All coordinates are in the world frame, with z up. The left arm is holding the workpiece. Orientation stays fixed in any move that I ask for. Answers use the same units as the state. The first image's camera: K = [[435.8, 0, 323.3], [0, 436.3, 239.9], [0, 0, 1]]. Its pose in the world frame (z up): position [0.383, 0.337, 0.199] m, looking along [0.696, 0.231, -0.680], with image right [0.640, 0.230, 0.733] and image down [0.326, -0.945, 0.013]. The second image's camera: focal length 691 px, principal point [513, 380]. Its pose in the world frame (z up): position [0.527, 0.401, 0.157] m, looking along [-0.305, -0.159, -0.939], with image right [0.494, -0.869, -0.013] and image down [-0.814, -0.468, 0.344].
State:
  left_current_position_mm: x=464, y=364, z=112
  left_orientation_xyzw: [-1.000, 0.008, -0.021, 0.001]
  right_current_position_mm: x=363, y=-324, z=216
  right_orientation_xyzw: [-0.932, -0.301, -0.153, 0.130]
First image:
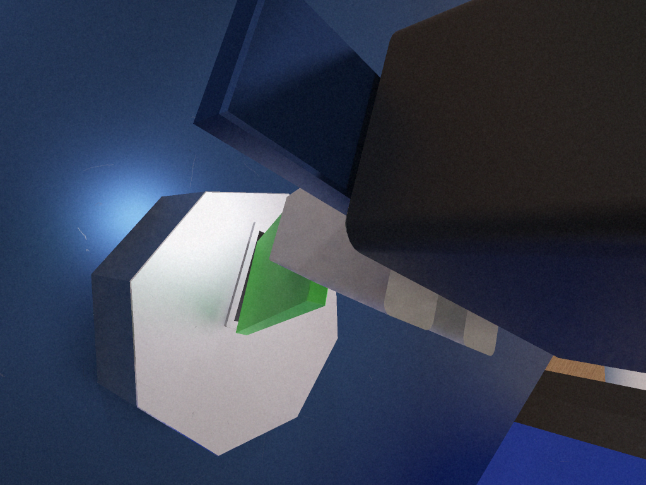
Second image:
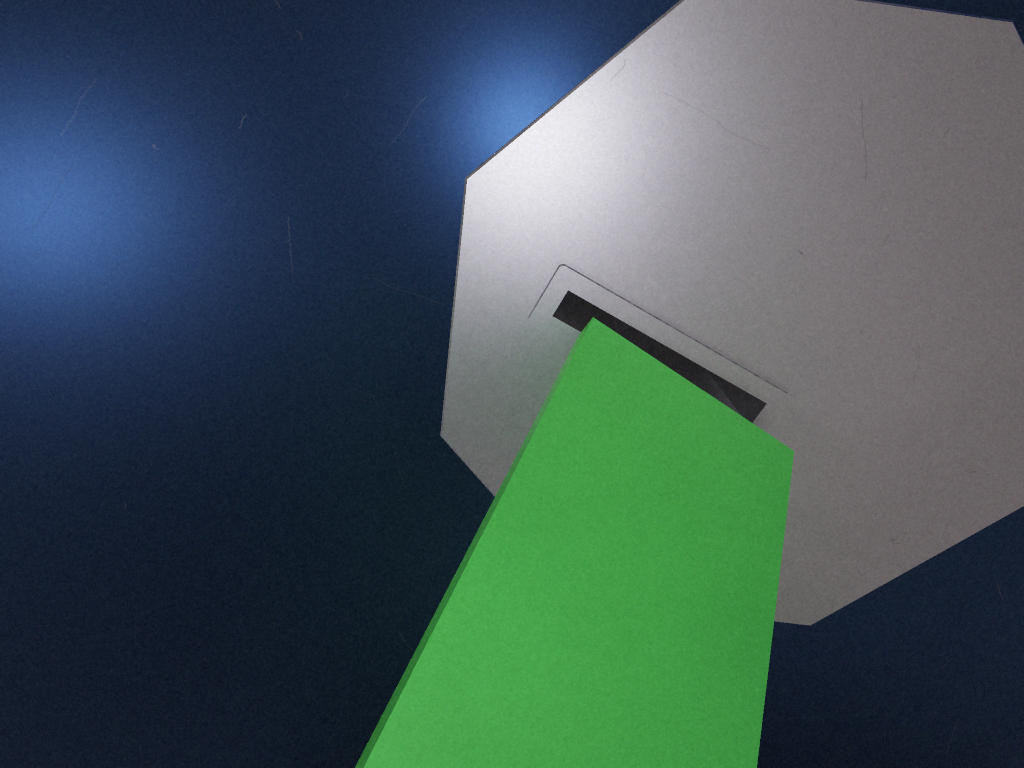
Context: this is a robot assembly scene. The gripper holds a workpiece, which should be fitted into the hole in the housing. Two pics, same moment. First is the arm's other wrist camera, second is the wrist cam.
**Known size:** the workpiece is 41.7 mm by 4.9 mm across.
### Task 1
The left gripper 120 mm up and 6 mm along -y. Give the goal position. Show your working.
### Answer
Now at x=464, y=364, z=112
Move by x=0, y=-6, z=120
x: 464 + 0 = 464
y: 364 - 6 = 358
z: 112 + 120 = 232
Final answer: x=464, y=358, z=232

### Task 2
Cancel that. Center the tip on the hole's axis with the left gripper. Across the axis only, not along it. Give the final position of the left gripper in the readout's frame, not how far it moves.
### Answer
x=466, y=369, z=112
